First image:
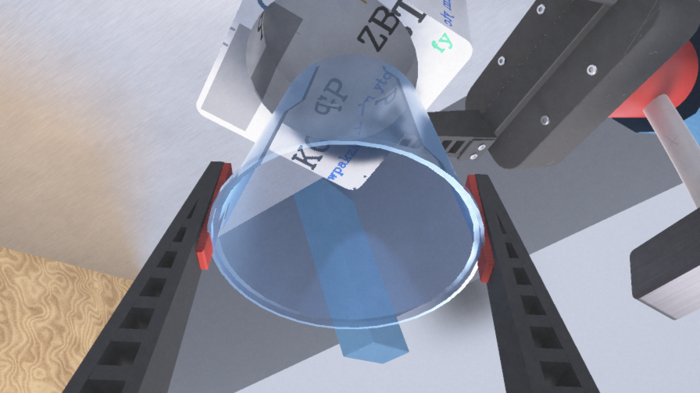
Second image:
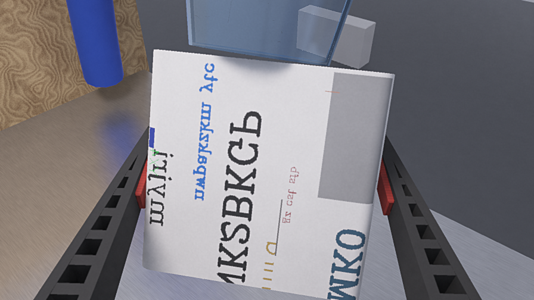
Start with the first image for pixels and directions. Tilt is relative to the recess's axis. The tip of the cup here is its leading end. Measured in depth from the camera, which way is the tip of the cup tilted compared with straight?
Away from the camera
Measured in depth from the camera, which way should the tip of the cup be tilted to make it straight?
Toward the camera
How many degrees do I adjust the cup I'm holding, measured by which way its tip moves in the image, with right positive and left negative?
4°
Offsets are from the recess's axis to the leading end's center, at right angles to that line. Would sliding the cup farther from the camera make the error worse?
Yes
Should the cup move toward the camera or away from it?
toward
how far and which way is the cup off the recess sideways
10.7 mm right
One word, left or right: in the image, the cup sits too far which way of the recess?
right
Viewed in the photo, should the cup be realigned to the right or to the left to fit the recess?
Left
